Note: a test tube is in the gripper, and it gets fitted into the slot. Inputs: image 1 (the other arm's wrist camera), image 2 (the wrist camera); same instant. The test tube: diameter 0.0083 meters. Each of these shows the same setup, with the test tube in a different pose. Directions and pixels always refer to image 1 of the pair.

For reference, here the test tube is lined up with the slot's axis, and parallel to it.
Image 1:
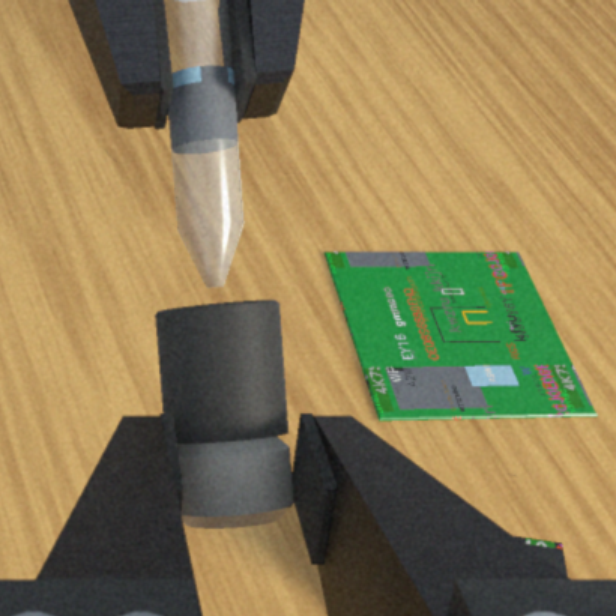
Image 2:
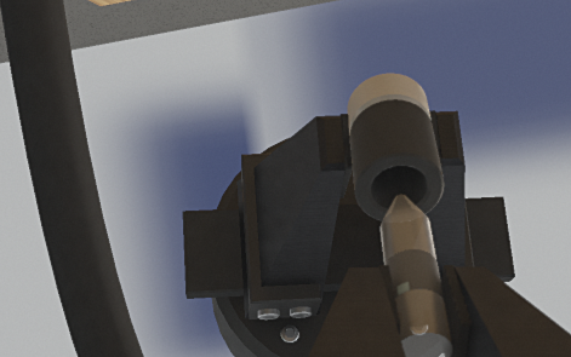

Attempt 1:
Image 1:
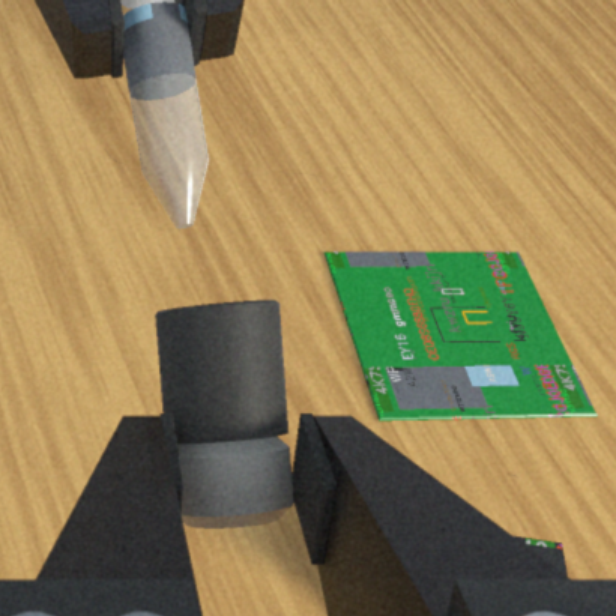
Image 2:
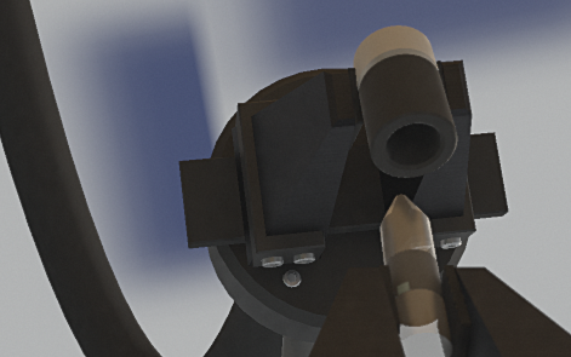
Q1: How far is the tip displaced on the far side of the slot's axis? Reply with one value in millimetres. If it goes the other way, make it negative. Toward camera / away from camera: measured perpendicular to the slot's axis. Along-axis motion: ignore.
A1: -3
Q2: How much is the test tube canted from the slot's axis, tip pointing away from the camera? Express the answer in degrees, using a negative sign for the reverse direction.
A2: -5.1
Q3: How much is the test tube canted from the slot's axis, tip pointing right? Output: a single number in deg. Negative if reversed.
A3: 4.6
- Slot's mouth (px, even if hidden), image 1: (216, 306)

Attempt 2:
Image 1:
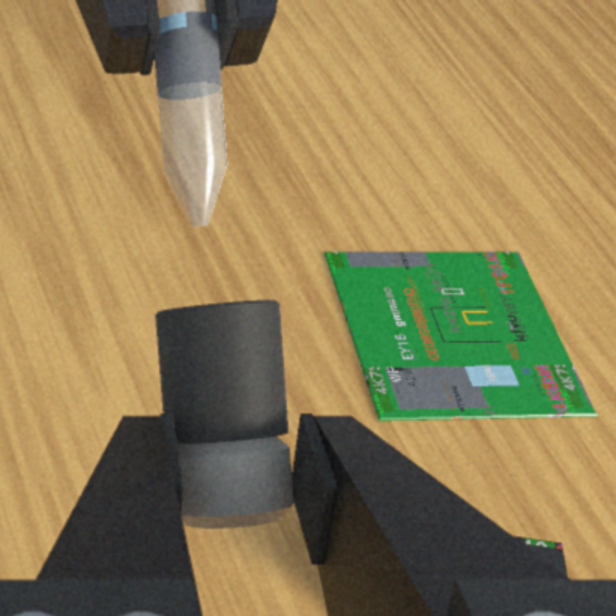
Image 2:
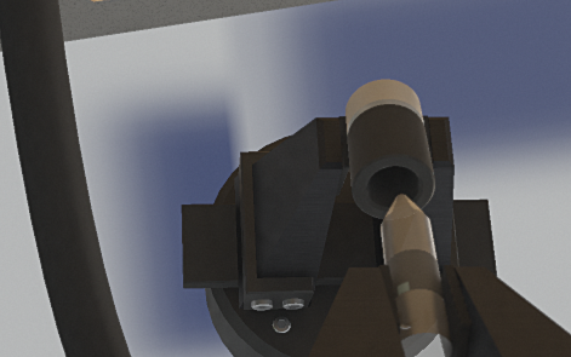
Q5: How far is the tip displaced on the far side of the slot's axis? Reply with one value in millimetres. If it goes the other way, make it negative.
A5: 6
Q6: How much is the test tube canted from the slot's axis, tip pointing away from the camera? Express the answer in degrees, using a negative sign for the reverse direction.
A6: 0.0
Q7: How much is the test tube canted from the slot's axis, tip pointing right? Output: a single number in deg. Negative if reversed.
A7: 0.2
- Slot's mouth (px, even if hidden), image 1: (216, 306)

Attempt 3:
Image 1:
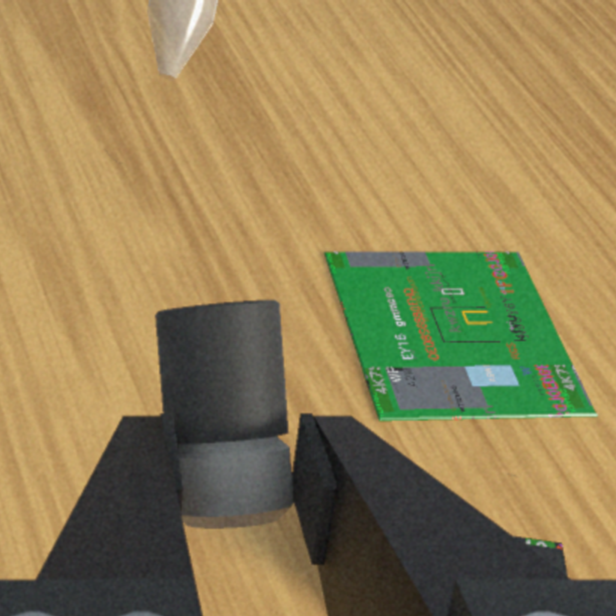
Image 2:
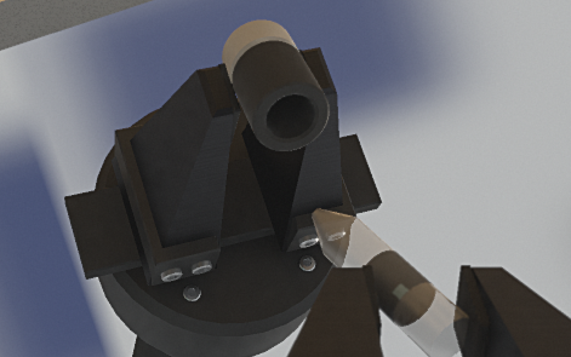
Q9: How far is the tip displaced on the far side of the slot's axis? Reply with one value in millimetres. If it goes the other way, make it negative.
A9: -1
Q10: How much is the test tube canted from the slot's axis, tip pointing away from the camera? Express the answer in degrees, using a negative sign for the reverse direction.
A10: -2.8
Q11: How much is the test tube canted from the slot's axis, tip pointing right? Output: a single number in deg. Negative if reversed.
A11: -16.6
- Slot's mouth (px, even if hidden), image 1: (216, 306)

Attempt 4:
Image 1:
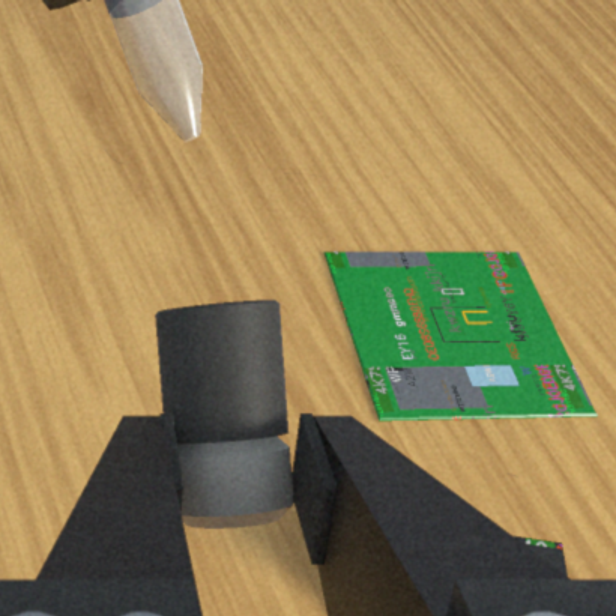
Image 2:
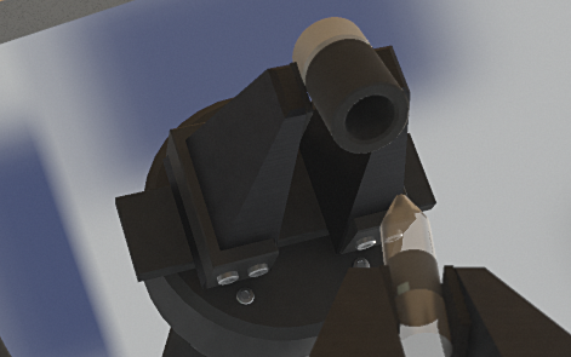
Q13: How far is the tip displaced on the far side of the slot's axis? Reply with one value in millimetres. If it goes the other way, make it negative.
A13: -3
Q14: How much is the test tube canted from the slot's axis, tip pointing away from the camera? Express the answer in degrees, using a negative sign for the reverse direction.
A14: 2.4
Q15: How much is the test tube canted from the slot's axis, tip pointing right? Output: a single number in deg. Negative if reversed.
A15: 15.9
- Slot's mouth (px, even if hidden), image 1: (216, 306)

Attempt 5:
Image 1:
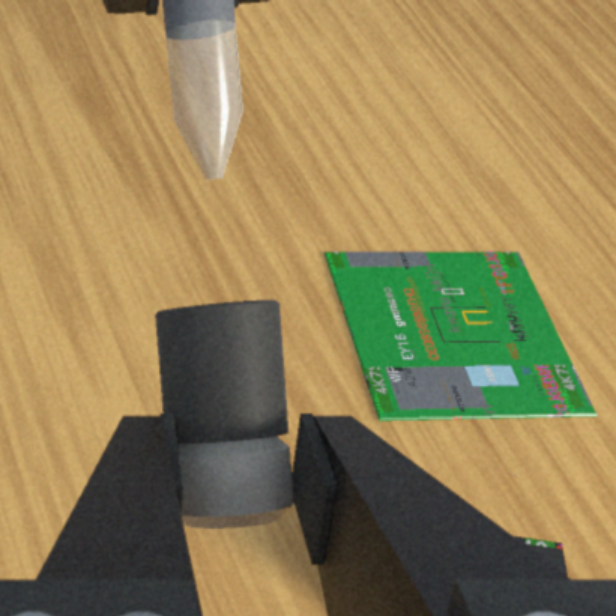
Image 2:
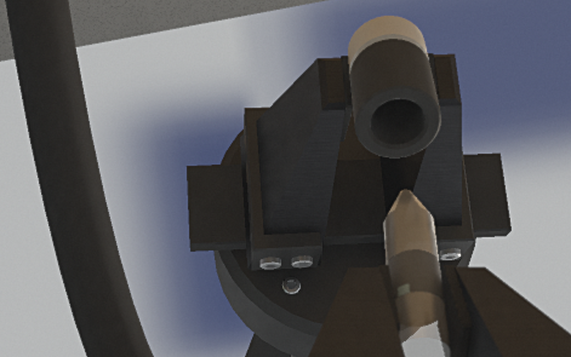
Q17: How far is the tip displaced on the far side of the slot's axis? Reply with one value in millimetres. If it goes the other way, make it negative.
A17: -4
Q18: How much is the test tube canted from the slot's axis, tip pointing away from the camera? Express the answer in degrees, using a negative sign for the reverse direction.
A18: 3.3
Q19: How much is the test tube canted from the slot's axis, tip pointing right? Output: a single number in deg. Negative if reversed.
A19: 1.0
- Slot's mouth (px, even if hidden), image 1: (216, 306)
